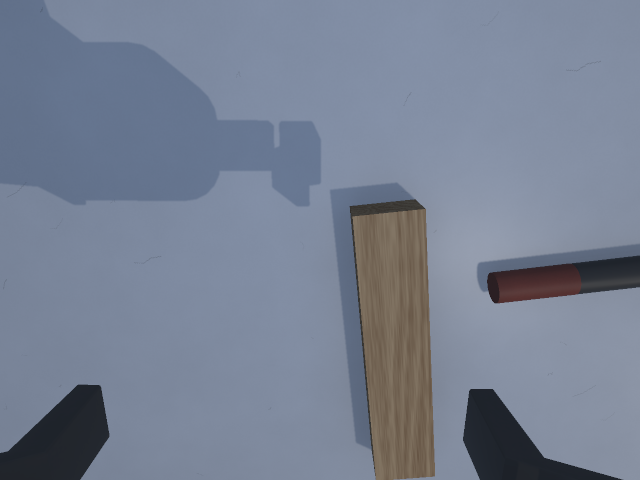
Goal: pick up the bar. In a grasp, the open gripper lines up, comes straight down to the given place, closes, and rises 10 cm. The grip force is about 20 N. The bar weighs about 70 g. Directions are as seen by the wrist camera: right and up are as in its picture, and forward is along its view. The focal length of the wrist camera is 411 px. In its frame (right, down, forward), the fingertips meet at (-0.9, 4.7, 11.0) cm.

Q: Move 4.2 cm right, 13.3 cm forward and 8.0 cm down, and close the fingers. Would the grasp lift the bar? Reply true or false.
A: true

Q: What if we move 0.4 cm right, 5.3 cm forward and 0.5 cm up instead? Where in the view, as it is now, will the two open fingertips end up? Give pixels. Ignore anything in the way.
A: (184, 343) and (428, 346)

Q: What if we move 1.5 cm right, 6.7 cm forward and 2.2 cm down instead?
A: (219, 396) and (444, 399)

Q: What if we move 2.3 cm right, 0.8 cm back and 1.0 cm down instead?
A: (180, 465) and (570, 470)

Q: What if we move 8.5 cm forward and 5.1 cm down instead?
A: (198, 445) and (402, 447)
